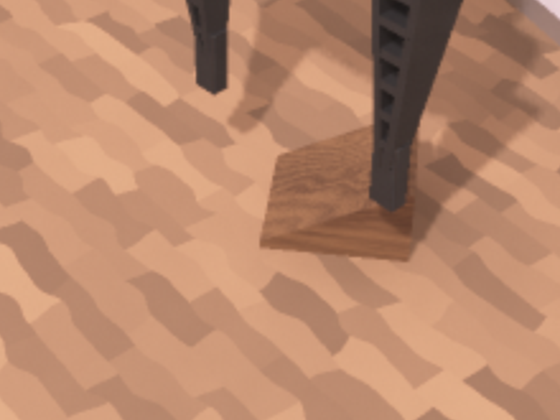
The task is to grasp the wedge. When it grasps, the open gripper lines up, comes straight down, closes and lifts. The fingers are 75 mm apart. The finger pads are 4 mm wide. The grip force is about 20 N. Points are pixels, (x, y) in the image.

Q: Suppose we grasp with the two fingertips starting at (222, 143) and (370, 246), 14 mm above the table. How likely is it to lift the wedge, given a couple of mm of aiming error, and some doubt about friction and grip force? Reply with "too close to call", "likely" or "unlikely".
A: unlikely
